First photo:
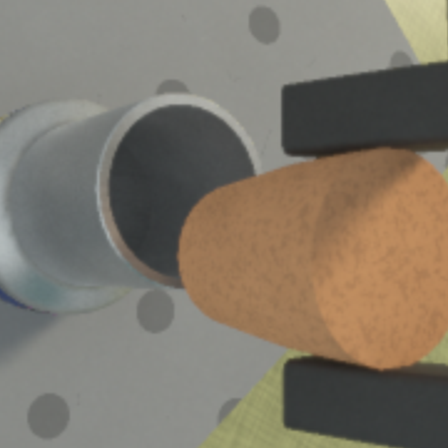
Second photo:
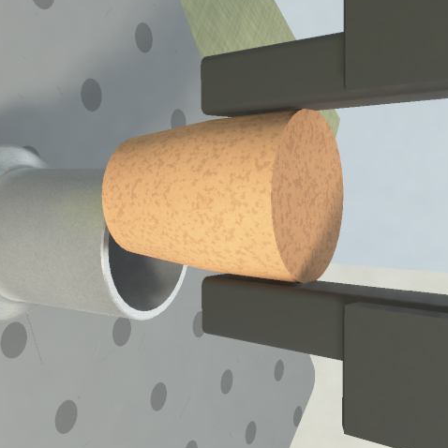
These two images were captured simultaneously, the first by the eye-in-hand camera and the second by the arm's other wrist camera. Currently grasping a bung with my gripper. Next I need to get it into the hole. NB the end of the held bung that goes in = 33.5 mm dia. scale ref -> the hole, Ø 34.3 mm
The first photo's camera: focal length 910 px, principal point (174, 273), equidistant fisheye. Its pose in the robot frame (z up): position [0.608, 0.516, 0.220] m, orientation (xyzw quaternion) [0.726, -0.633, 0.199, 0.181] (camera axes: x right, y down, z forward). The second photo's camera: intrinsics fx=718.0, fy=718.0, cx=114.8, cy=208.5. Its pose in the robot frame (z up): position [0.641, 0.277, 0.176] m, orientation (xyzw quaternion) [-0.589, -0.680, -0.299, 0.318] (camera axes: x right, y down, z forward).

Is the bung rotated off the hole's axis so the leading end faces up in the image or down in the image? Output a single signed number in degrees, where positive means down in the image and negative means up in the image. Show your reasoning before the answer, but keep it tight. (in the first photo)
Leading end at (238, 255)
30 mm back along its center line: (340, 257)
If it were straight, that would be at (339, 254)
The difference has a component of 2.9 px down in the image
At about 5.87 px/mm, that's 2.9 / 5.87 = 0.5 mm
Its tail end leans asin(0.5 / 30) = 1° that way, so its leading end points up in the image
Answer: -1
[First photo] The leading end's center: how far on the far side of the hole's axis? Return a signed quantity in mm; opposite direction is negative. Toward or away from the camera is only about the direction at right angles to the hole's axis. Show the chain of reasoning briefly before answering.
The first photo: leading end at (238, 255), hole at (186, 191)
The second photo: leading end at (138, 195), hole at (150, 243)
Let g be the gap along the axis, d the offset away from the first photo's camera, and s the offset downward in the first photo
s ≈ 13.2 mm
In the first photo it looks 8.4 mm out along the axis: 0.53 g + 0.84 d - 0.06 s = 8.4
In the second photo it looks -3.7 mm out along the axis: 0.82 g - 0.57 d - 0.1 s = -3.7
Solving: g = 3.3 mm, d = 8.9 mm
Answer: 8.9
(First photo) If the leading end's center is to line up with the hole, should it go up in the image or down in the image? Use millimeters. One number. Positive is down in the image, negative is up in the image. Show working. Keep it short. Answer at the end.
Leading end at (238, 255), hole at (186, 191)
Gap along the axis ≈ 3.3 mm
Pushed straight in, it lands at (228, 255)
Its miss has a component of 67.1 px down in the image
Scale that way ≈ 5.08 px/mm
Offset = 67.1 / 5.08 = 13.2 mm
Answer: -13.2
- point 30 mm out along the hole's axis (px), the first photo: (281, 179)
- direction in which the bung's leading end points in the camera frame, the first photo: [-0.52, -0.03, 0.85]
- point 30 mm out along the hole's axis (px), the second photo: (257, 252)
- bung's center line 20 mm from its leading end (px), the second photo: (210, 195)
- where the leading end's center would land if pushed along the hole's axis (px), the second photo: (127, 194)
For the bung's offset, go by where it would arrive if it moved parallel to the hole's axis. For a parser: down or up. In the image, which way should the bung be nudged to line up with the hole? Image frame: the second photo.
down
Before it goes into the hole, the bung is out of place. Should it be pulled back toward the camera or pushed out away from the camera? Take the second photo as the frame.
Pushed out
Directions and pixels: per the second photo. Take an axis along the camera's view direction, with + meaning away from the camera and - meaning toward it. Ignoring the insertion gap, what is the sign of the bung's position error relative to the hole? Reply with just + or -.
-
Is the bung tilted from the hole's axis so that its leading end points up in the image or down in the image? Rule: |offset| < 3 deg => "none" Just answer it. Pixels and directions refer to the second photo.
none
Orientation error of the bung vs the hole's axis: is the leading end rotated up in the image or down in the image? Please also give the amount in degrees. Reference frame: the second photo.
1 deg down
